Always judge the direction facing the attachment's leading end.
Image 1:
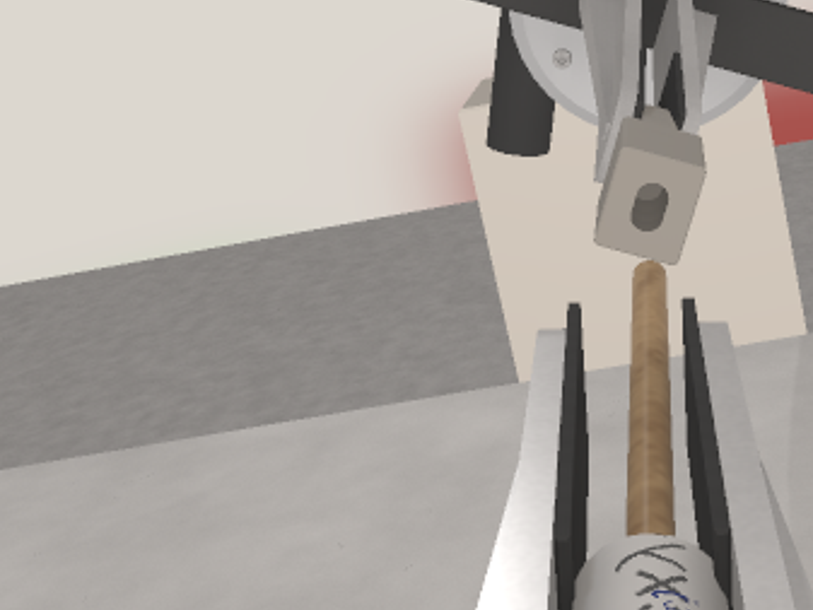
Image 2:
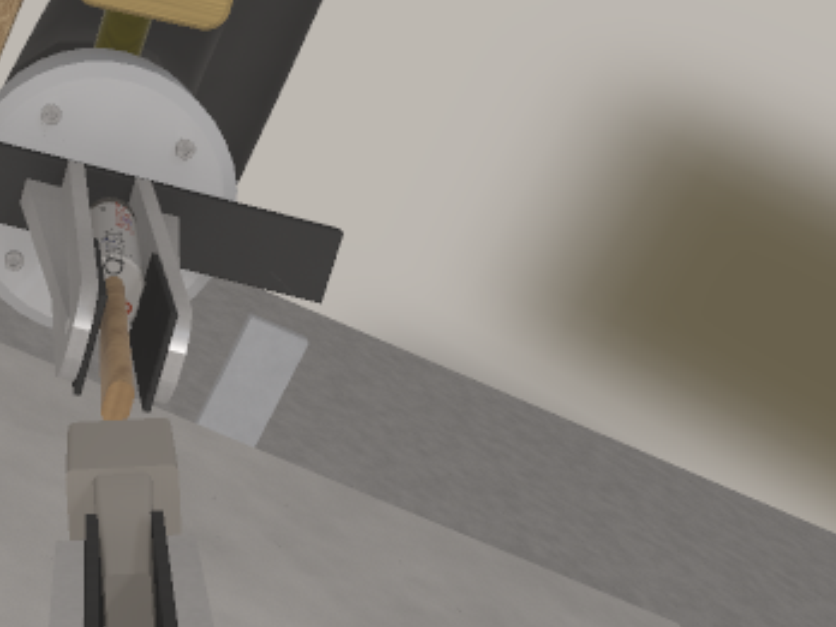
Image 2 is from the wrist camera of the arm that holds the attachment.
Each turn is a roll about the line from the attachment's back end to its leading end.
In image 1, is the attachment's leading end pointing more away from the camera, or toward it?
toward
